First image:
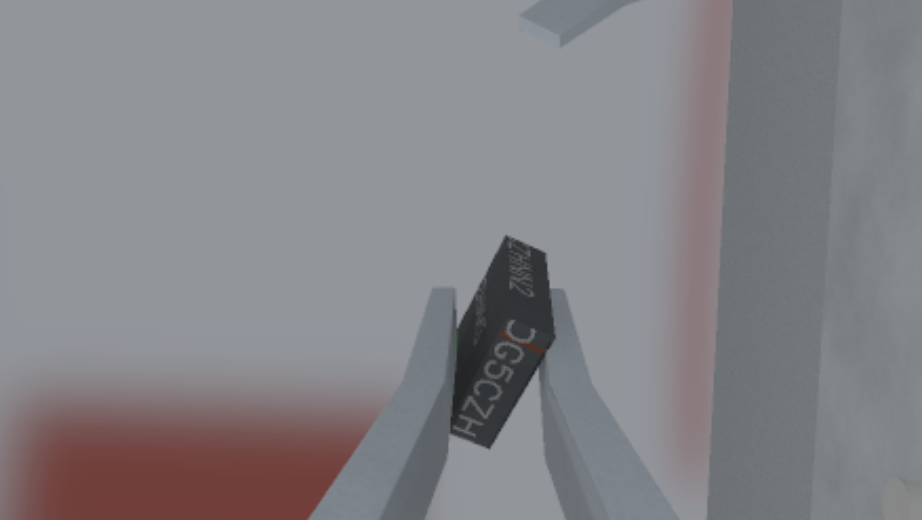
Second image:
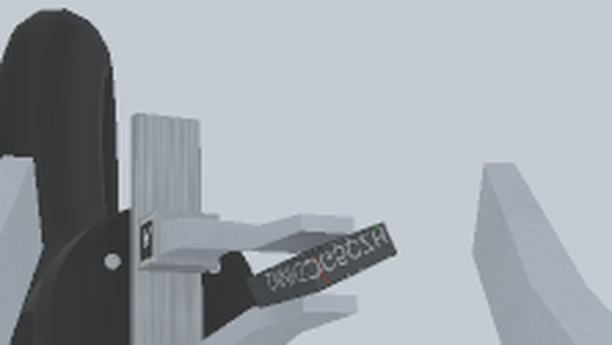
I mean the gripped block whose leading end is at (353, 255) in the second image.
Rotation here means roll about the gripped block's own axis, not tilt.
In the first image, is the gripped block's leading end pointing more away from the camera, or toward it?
Away

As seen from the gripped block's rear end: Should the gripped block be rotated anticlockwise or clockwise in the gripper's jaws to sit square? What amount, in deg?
25° anticlockwise

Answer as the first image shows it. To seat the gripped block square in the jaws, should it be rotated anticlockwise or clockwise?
Anticlockwise

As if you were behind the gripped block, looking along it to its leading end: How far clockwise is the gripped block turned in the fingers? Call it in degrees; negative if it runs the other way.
25

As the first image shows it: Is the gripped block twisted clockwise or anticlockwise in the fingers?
Clockwise
